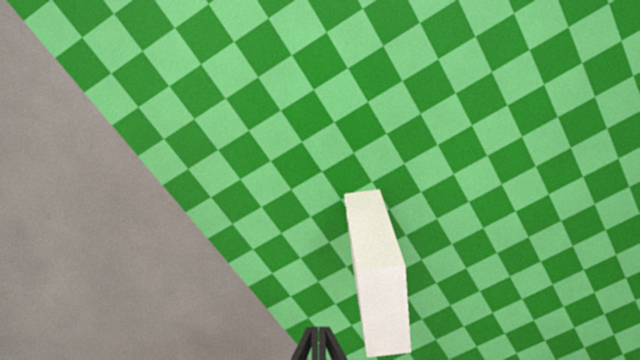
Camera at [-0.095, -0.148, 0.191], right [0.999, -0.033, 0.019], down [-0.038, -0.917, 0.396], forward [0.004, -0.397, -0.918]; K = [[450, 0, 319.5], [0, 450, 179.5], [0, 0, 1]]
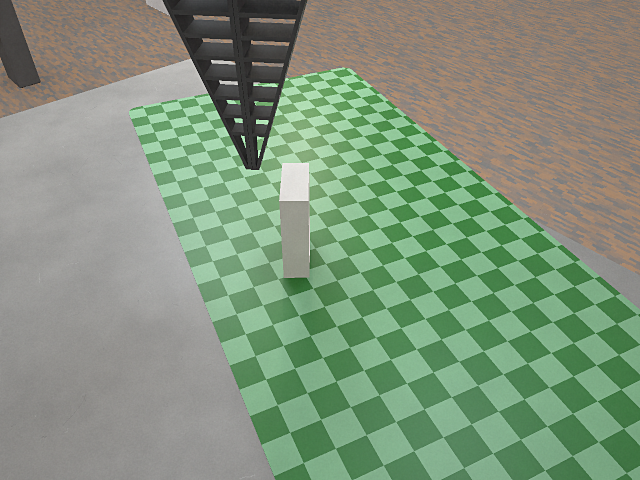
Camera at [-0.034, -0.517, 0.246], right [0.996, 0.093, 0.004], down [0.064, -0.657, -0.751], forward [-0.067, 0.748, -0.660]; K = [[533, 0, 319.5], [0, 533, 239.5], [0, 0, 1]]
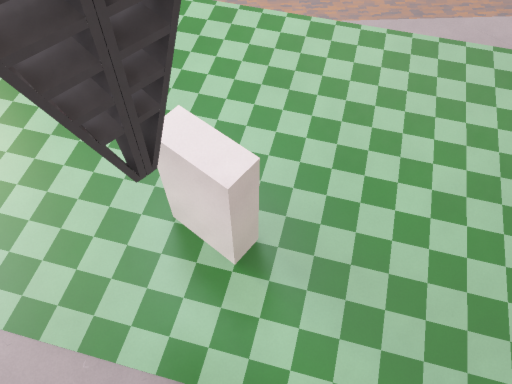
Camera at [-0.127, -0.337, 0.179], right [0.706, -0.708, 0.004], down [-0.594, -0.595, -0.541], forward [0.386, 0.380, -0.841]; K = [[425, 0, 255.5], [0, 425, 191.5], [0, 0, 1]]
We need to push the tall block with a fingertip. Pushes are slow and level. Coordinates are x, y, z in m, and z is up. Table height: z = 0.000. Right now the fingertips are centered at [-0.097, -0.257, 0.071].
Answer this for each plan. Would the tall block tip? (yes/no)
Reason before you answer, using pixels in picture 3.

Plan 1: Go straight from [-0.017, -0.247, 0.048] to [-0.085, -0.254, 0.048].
Center of mass: [209, 192]
Path: [286, 82] to [176, 181]
The push is 0.048 m up, and the edge of the base is 0.009 m past the center of mass.
Tipping takes table friction over about 0.2, and most tables have more.
Answer: yes
